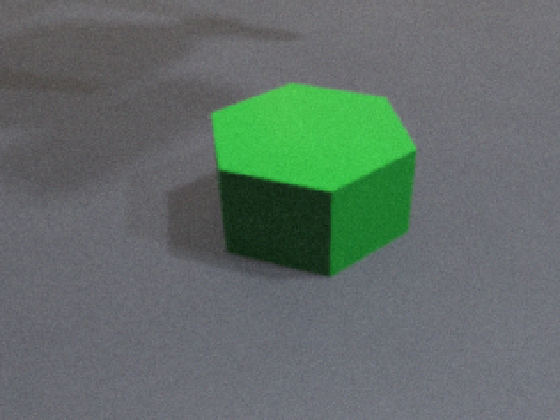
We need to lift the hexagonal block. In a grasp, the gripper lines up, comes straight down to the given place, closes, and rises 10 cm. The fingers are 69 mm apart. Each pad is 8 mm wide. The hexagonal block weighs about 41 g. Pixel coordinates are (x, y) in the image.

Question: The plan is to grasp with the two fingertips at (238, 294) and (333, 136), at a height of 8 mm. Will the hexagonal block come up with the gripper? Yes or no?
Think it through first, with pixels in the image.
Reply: Way in: clear.
The fingers overlap it by 16 mm from their tips.
Width at the pads: 45 mm
Once gripped, the pads press on it head-on.
Weight: about 41 g
Center of mass: (309, 172), 1 mm horizontally from the middle of where it's gripped
The pads can hold that.
Answer: Yes
